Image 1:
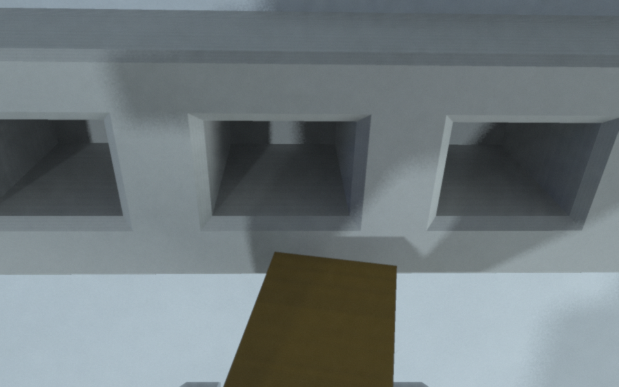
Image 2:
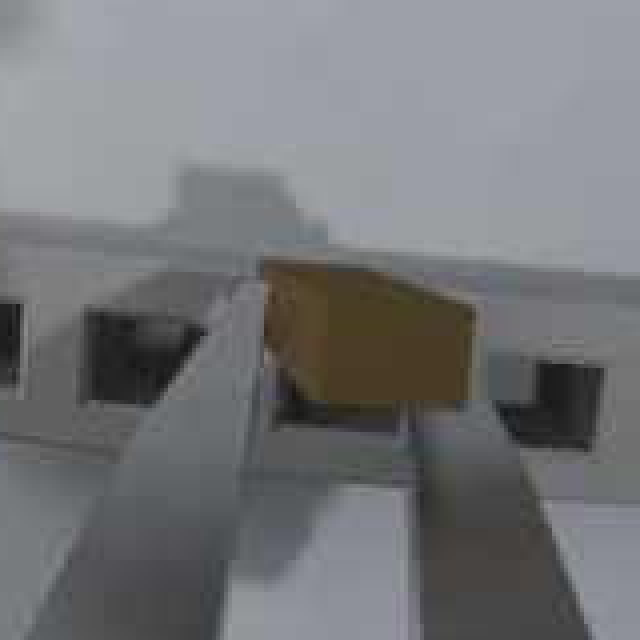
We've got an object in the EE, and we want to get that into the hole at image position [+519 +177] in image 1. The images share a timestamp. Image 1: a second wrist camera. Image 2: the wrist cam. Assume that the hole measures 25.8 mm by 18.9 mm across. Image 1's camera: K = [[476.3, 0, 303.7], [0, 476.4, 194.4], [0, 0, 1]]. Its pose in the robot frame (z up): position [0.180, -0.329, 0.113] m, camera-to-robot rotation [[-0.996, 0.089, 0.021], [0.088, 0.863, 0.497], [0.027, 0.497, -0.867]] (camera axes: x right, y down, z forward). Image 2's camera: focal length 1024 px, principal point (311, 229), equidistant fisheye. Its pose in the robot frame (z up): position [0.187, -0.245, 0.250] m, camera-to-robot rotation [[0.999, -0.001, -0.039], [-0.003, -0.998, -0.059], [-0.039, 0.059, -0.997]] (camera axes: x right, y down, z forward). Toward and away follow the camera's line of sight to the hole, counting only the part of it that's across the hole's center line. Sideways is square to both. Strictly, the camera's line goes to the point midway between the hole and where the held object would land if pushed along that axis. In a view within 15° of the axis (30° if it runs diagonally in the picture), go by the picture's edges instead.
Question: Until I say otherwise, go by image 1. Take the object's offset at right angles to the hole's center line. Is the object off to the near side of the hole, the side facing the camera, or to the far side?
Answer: far
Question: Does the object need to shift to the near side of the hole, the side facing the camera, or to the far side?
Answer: near
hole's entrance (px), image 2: (148, 366)
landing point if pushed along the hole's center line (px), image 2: (309, 294)
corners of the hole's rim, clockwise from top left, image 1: (456, 126), (608, 127), (574, 221), (438, 221)
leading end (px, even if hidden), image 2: (308, 298)
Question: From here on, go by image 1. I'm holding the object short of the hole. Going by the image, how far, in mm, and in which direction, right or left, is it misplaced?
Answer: 37.7 mm, left
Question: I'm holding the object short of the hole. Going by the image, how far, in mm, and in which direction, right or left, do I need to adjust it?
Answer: 37.7 mm, right
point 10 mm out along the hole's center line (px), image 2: (138, 376)
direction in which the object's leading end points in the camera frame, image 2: [-0.17, -0.05, 0.98]
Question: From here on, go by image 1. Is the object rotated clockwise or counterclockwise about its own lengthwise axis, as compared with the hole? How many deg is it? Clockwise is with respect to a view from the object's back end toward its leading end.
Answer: 1.0 degrees counterclockwise
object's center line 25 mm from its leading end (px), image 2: (332, 314)
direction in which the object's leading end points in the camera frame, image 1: [0.18, -0.52, 0.84]
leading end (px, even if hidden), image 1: (333, 287)
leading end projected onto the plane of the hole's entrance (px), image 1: (330, 263)
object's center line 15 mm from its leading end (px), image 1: (321, 353)
